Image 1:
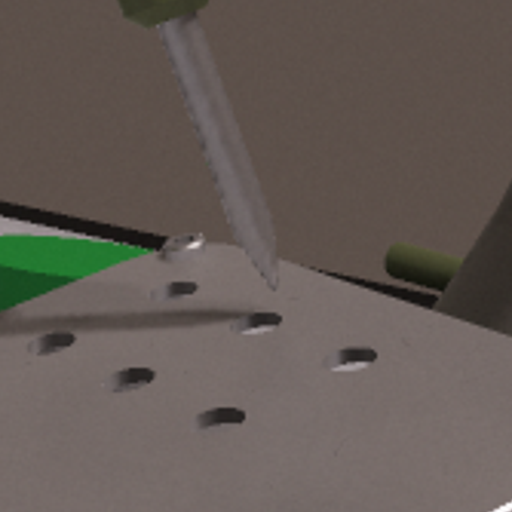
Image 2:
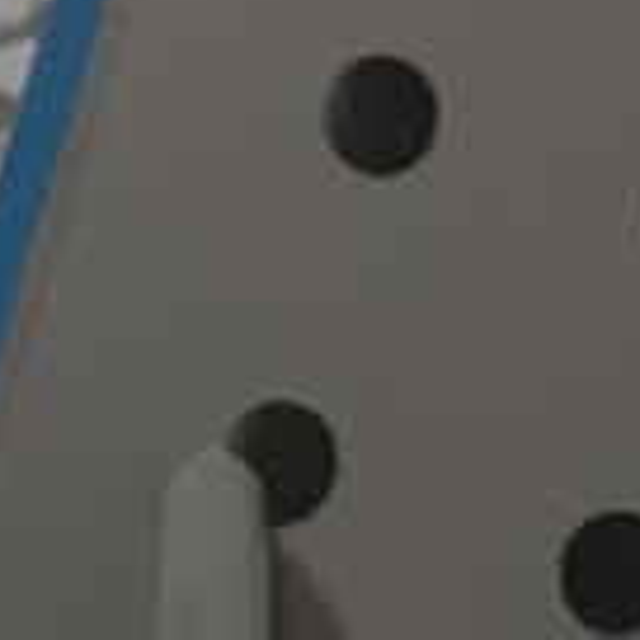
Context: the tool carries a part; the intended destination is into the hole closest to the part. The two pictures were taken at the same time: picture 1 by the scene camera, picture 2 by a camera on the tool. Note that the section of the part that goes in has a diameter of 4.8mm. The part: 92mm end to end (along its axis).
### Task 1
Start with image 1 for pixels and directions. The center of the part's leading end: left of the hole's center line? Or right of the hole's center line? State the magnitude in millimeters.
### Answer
3 mm right
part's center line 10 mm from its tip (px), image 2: [214, 529]
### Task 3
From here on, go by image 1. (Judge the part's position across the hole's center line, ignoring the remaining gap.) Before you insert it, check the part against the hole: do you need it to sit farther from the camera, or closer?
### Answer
Closer
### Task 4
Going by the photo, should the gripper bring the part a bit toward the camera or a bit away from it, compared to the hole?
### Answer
A bit toward the camera, 2 mm.
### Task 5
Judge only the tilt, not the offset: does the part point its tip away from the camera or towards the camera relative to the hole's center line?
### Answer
towards
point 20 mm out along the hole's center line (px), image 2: [323, 501]
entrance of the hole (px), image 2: [280, 465]
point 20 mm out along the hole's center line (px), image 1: [224, 160]
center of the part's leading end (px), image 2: [215, 449]
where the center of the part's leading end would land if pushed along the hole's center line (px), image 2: [211, 445]
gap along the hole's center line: 3 mm
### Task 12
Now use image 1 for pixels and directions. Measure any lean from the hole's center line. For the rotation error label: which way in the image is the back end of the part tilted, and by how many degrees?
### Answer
Left, 9.2°
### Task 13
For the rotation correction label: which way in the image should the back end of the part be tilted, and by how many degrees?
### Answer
Right, 9.2°
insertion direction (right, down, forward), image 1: [0.19, 0.93, 0.32]
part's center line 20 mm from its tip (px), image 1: [216, 128]
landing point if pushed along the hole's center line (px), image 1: [280, 312]
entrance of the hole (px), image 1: [256, 323]
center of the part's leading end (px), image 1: [276, 290]
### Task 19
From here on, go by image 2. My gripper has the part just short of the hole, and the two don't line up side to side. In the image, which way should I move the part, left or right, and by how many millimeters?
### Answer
Right, 3 mm
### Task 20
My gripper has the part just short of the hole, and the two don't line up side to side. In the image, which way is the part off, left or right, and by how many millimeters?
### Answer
Left, 3 mm
